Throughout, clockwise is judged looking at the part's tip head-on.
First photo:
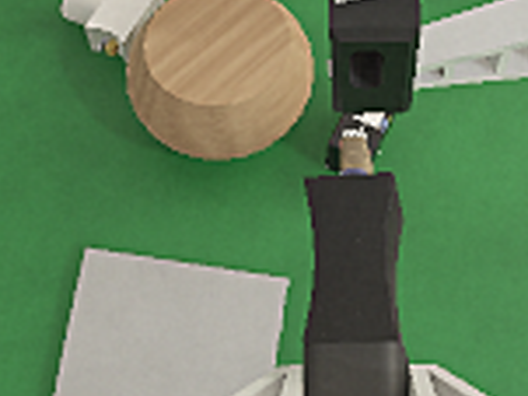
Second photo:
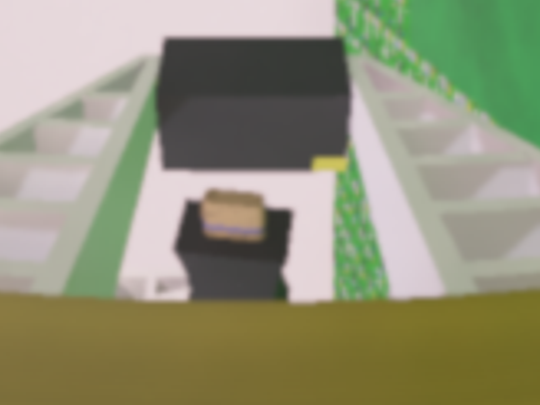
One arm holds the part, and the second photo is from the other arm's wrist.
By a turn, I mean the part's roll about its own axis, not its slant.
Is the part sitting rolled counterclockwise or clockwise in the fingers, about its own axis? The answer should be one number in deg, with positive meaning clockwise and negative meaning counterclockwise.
7
